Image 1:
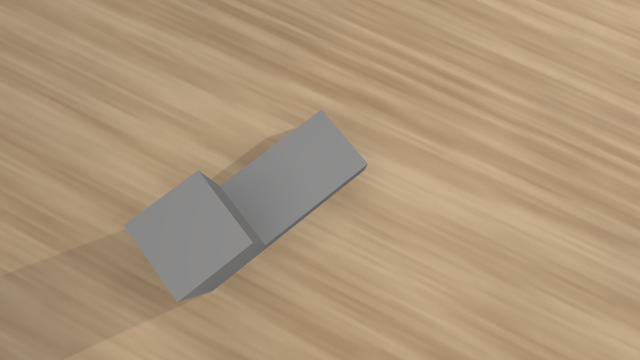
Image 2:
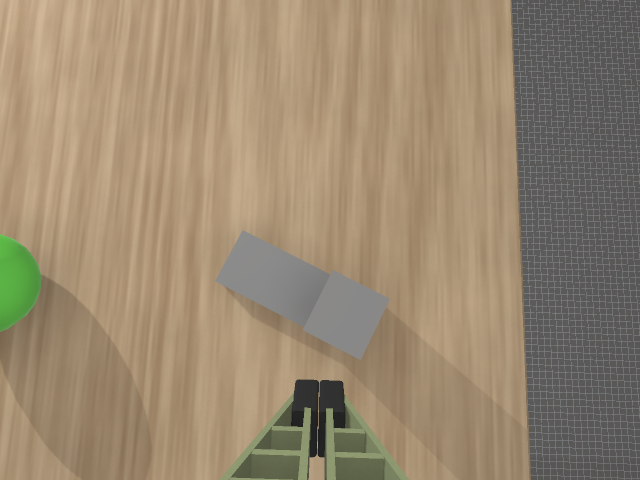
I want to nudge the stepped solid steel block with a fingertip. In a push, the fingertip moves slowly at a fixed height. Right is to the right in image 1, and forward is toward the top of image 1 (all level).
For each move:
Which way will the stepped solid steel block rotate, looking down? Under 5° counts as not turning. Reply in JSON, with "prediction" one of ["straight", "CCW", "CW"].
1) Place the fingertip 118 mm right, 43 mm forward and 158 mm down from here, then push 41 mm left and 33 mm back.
{"prediction": "straight"}
